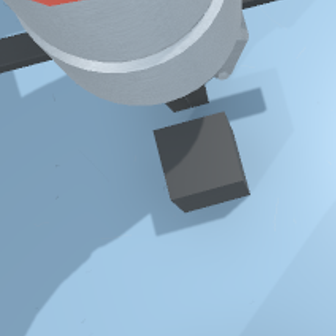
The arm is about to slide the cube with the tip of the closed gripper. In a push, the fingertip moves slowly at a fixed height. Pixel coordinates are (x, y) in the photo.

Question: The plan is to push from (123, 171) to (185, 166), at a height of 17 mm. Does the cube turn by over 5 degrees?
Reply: No
